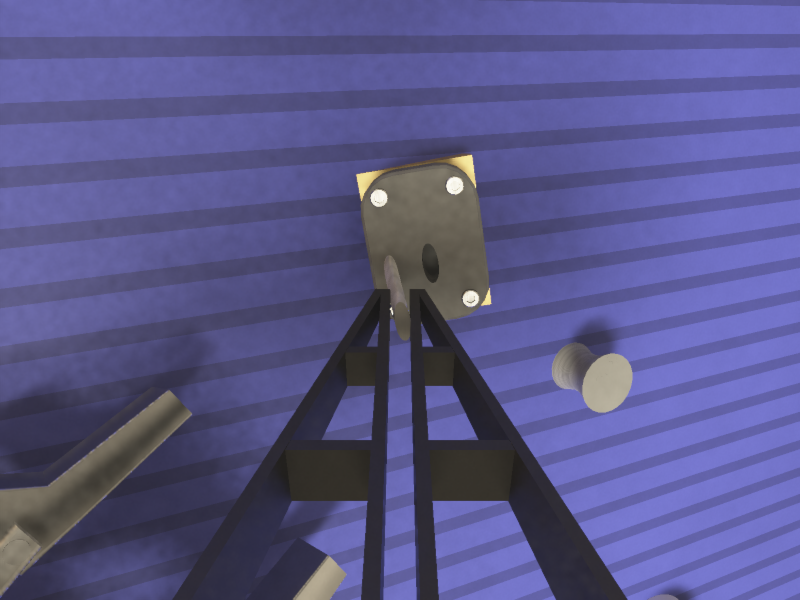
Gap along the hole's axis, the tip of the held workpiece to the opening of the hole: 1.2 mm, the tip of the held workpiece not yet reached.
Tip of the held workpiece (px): x=391, y=272
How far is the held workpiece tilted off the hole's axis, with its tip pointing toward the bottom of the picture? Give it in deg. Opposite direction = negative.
-10
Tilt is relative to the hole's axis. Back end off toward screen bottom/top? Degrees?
Toward screen bottom, 10°
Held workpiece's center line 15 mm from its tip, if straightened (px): x=388, y=288
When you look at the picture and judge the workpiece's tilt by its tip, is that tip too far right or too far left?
The tip is too far left.
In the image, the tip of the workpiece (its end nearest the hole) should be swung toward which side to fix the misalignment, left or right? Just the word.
right
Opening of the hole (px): x=430, y=263
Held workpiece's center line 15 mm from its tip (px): x=397, y=299
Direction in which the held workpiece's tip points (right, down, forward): [-0.11, -0.45, 0.88]
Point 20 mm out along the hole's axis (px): x=431, y=283
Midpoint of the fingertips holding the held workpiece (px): x=399, y=299
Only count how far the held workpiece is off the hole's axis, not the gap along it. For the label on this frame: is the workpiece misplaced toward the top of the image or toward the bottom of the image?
Bottom
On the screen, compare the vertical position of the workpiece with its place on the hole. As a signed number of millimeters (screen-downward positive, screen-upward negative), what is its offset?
+2.3 mm
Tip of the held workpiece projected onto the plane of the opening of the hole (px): x=391, y=271
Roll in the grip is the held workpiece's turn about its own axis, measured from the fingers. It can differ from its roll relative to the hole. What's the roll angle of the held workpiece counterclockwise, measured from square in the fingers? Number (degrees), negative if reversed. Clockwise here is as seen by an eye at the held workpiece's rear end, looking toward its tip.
+8
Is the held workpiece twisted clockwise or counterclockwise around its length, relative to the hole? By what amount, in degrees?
1° clockwise
